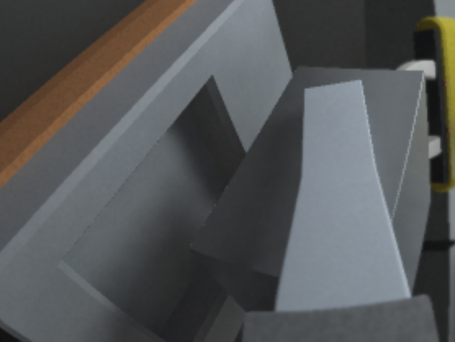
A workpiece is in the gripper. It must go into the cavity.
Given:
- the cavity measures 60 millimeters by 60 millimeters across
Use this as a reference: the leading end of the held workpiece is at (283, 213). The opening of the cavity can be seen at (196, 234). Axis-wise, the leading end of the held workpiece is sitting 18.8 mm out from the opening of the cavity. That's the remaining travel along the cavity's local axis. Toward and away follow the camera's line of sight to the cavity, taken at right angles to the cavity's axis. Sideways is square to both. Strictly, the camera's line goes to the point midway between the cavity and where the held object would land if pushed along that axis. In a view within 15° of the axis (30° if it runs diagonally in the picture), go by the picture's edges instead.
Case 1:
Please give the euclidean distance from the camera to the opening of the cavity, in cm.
12.1 cm
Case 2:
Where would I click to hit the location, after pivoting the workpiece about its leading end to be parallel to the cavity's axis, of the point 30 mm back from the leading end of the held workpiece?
(393, 230)
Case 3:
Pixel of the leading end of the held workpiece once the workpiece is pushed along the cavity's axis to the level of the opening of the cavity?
(225, 199)
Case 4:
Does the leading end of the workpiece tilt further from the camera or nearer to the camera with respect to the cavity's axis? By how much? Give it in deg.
0°
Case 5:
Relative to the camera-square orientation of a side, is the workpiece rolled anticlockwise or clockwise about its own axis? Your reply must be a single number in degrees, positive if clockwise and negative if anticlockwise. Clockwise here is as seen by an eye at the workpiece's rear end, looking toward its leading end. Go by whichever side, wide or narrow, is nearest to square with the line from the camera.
29
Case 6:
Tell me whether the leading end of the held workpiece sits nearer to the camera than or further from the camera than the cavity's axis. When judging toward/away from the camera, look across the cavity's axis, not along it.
further
